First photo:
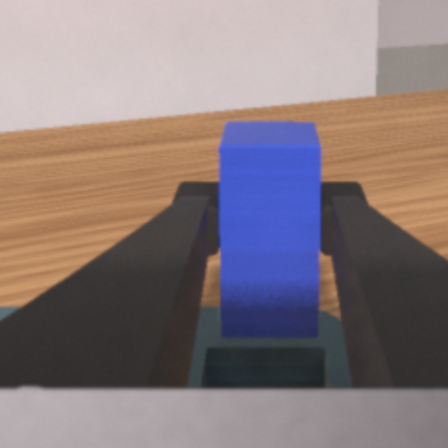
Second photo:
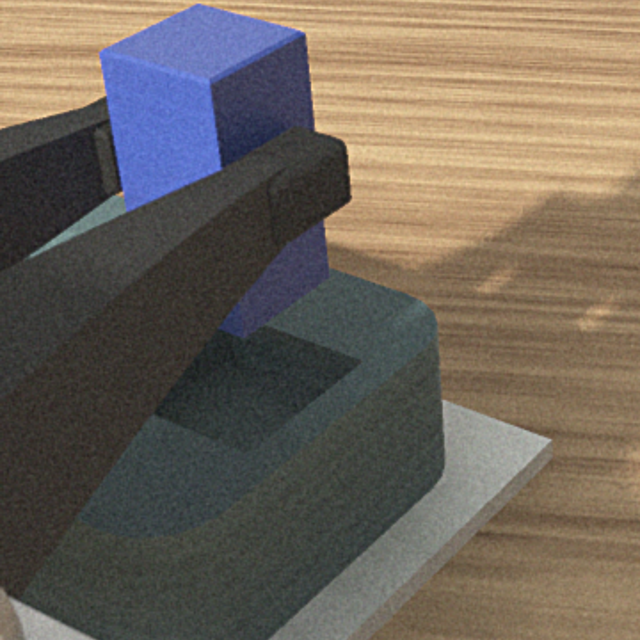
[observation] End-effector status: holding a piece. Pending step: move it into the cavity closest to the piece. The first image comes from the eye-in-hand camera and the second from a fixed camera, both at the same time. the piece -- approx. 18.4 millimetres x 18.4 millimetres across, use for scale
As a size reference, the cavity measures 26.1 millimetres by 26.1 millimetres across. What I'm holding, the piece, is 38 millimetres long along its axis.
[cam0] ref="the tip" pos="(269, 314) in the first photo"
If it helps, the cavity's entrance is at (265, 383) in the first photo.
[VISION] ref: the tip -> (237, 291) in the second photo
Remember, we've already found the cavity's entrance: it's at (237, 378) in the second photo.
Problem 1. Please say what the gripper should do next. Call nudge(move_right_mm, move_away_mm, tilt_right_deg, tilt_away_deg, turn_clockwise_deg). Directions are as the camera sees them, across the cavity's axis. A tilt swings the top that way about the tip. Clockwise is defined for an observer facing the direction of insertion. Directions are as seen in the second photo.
nudge(-1.7, -0.5, 0, 0, 0)
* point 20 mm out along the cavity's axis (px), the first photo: (265, 290)
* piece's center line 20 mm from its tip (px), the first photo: (269, 219)
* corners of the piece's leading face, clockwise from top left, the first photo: (229, 293), (310, 293), (315, 337), (223, 337)
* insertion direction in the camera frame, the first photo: [0.00, 0.99, 0.17]
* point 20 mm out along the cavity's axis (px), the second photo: (220, 259)
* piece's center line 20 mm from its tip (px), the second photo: (220, 164)
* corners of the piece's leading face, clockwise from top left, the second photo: (147, 302), (231, 248), (324, 280), (243, 338)
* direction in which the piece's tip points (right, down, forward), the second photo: [0.00, 0.82, 0.57]
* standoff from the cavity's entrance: 14.2 mm
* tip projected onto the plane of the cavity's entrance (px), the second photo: (248, 374)
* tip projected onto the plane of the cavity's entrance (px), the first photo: (269, 378)
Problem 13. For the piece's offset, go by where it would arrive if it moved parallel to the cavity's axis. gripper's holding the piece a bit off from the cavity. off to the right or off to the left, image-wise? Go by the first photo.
to the right
